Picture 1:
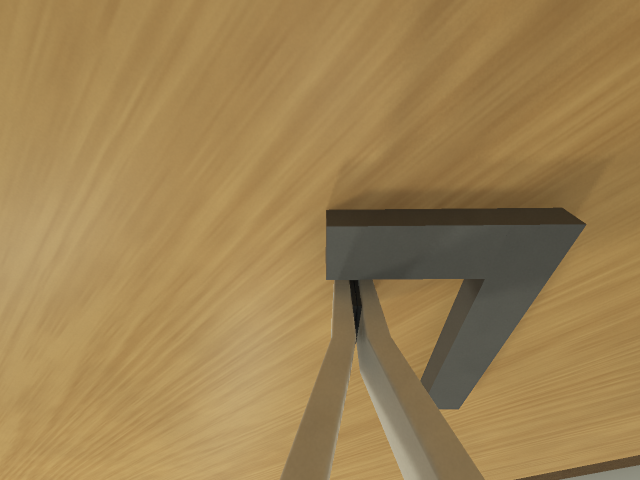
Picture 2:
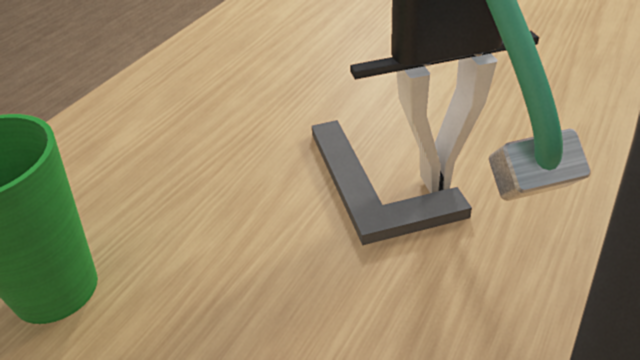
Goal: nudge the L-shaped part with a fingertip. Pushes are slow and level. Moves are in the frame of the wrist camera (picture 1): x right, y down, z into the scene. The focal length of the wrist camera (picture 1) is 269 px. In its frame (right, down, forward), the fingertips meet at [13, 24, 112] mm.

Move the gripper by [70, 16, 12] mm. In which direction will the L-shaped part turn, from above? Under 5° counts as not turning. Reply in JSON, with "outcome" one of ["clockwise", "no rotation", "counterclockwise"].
{"outcome": "no rotation"}
